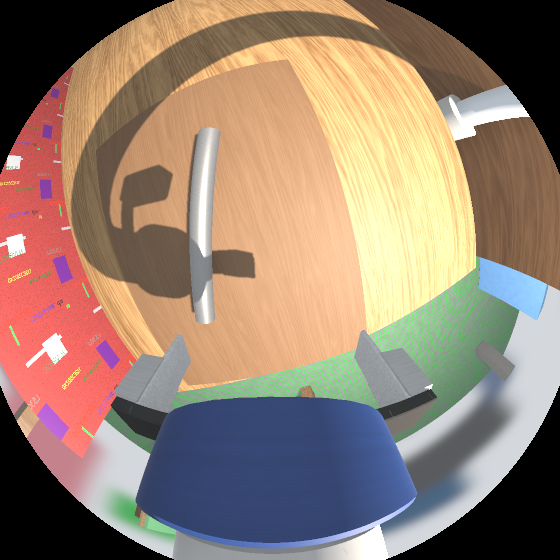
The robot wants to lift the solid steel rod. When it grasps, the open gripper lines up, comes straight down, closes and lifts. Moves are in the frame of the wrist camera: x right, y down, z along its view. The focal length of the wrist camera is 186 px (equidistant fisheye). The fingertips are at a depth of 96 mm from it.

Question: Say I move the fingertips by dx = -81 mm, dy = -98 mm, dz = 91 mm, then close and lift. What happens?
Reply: It's held firmly, and lifts cleanly.

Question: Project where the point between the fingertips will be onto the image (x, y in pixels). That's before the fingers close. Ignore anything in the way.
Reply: (202, 226)

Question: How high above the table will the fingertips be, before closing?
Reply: 6 mm

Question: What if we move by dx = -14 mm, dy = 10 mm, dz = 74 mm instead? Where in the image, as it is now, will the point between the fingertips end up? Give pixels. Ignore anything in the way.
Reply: (260, 332)

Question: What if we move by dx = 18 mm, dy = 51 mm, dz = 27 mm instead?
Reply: (297, 397)

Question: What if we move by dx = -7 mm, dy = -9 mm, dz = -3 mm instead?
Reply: (258, 338)

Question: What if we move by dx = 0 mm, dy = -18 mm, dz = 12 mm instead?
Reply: (272, 315)

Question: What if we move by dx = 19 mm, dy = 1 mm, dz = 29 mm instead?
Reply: (301, 337)

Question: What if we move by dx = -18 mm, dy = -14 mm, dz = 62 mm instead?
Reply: (254, 308)

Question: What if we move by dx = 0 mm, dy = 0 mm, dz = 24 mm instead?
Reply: (273, 338)
